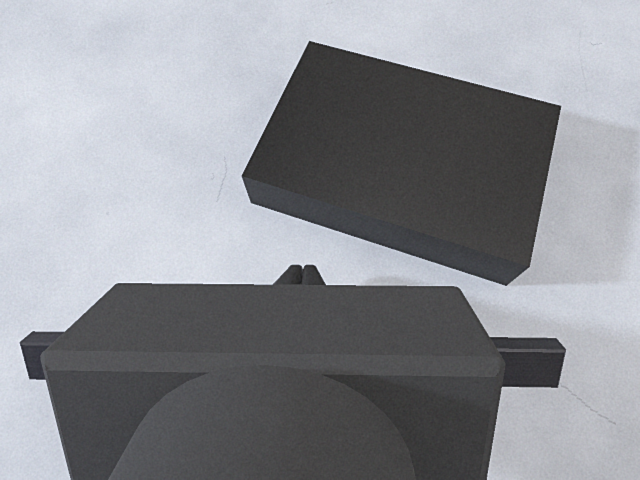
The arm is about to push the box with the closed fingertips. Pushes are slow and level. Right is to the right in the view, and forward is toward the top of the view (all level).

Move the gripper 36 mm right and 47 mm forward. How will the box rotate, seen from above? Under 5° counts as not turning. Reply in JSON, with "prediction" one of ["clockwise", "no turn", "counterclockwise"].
{"prediction": "no turn"}

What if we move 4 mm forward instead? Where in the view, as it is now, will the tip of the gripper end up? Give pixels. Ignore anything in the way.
[303, 263]

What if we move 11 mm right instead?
[333, 272]

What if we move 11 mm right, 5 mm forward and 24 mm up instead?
[333, 233]
